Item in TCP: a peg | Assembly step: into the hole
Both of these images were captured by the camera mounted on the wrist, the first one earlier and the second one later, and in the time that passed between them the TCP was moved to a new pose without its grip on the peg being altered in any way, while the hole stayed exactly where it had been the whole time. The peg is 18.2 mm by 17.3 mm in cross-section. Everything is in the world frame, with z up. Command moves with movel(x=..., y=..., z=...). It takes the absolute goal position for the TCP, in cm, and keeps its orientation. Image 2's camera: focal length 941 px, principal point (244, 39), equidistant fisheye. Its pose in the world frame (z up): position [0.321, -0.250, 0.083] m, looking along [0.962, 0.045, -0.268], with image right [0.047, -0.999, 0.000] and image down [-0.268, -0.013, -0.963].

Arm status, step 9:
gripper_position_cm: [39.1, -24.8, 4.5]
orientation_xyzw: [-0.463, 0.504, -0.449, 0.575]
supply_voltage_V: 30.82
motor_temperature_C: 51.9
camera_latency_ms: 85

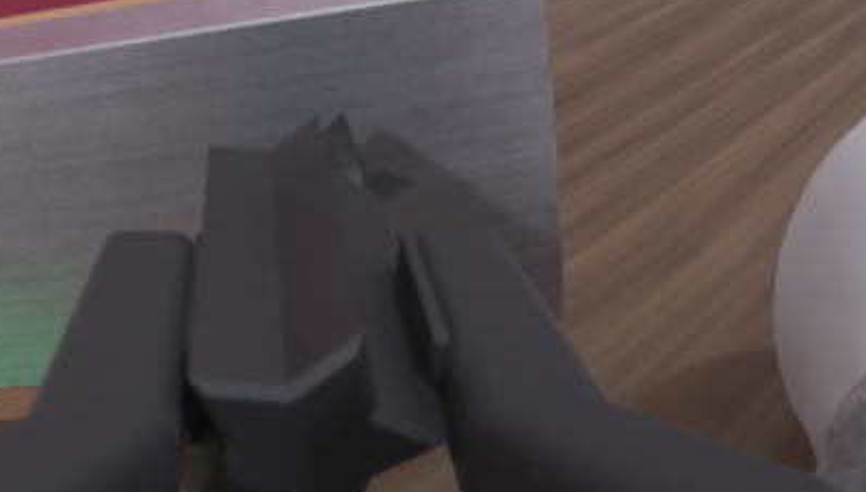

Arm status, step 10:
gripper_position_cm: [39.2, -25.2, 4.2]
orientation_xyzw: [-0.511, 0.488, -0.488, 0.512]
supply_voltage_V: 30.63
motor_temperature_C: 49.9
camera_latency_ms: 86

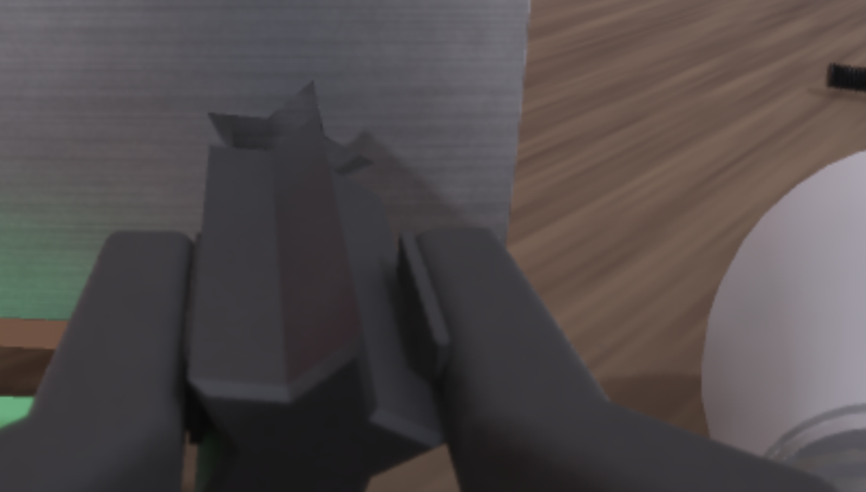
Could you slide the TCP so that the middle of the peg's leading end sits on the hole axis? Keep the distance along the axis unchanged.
movel(x=39.2, y=-25.2, z=4.2)

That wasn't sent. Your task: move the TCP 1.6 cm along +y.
movel(x=39.2, y=-23.6, z=4.2)
